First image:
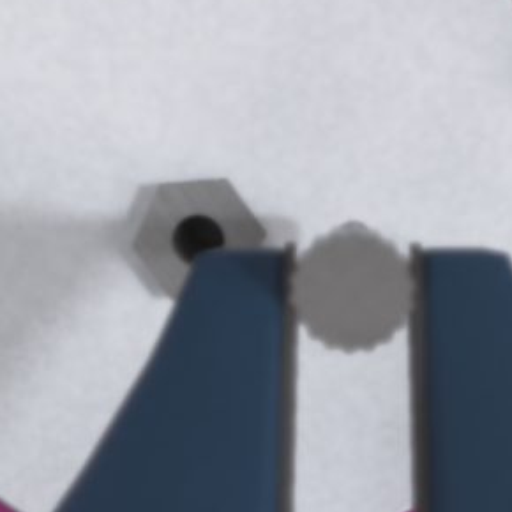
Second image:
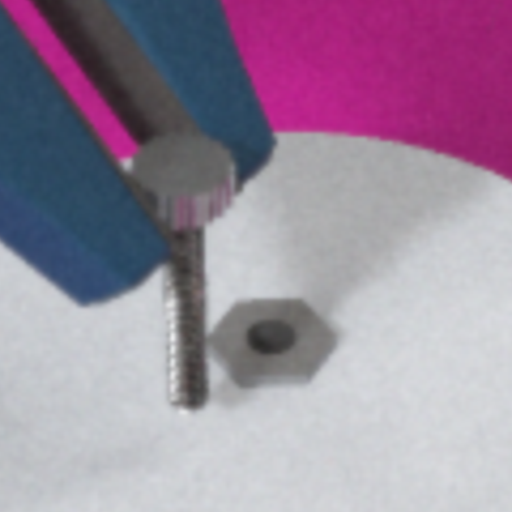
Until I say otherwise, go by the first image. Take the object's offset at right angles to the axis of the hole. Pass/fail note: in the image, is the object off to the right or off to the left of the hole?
Off to the right

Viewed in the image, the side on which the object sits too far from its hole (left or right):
Right
